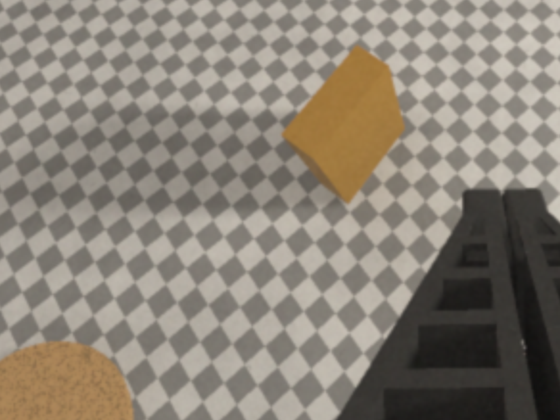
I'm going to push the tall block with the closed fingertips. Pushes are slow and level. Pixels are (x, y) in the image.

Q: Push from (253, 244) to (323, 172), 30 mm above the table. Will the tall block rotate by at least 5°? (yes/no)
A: no
